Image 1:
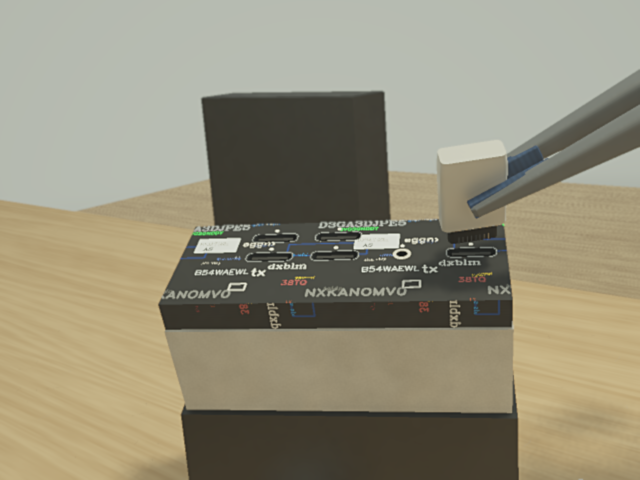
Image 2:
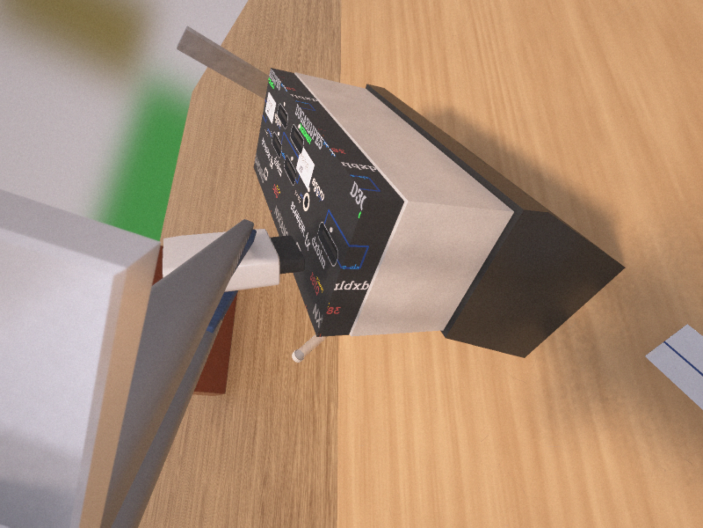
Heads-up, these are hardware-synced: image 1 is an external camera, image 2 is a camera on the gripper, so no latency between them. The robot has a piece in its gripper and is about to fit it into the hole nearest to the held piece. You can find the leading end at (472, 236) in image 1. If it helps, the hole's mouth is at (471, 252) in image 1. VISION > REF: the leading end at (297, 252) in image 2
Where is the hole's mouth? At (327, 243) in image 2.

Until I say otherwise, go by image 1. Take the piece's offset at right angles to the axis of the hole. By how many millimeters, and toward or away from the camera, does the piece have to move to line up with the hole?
4.9 mm away from the camera.

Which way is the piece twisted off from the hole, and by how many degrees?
Counterclockwise, 10°

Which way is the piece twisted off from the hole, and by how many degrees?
Counterclockwise, 10°

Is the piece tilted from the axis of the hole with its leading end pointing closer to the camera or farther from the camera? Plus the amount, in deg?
farther, 10 degrees
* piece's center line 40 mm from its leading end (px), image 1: (471, 169)
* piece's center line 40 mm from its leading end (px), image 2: (193, 263)
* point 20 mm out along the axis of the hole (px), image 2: (280, 241)
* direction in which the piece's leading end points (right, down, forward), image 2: [0.94, -0.11, 0.33]
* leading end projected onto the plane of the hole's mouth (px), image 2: (324, 253)
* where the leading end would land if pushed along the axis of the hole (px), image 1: (472, 258)

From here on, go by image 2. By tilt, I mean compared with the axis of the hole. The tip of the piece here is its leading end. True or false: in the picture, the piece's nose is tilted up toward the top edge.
True

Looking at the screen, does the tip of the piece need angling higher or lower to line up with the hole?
Lower
